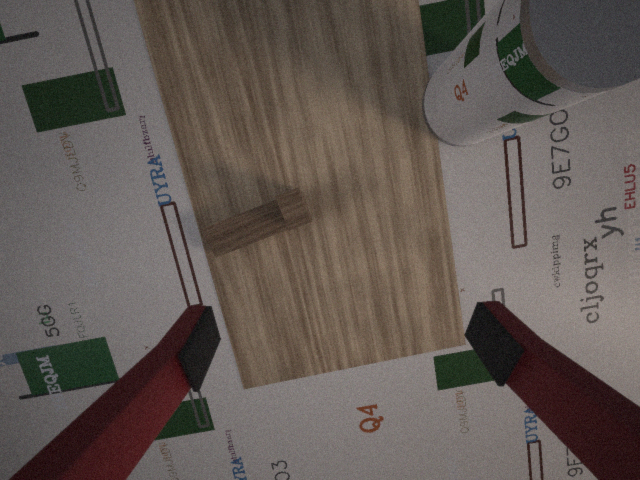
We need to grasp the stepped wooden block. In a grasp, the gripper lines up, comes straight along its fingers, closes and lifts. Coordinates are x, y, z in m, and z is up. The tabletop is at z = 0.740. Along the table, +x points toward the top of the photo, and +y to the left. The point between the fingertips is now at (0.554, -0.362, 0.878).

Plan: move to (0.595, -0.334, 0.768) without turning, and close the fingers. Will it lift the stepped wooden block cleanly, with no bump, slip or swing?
Yes.
